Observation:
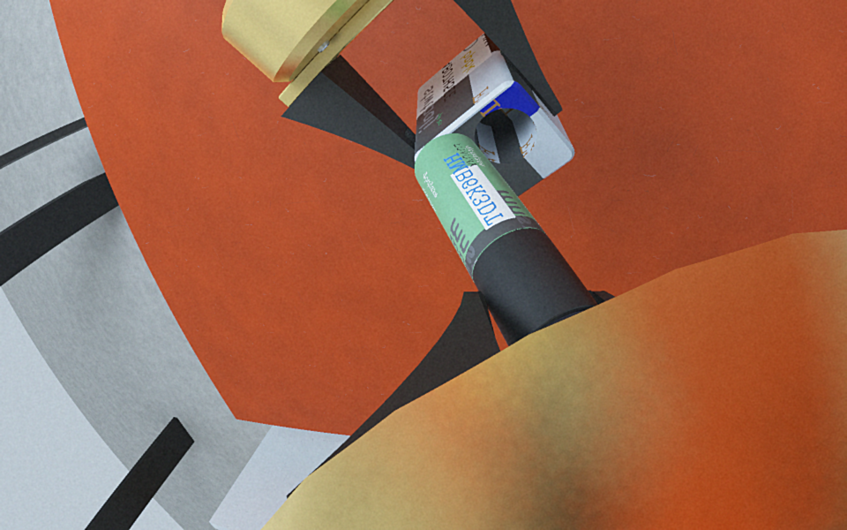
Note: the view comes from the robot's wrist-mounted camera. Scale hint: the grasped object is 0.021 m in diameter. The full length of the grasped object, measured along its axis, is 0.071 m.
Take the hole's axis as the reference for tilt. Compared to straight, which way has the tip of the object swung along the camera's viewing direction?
Toward the camera
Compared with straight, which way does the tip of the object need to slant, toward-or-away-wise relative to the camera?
Away from the camera
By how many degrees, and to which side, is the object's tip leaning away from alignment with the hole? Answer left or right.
18.1 degrees, left
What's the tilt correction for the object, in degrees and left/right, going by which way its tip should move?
18.1° right
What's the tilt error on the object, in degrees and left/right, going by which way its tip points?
18.1° left
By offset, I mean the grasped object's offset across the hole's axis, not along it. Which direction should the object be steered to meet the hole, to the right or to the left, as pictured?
It should be steered to the right.
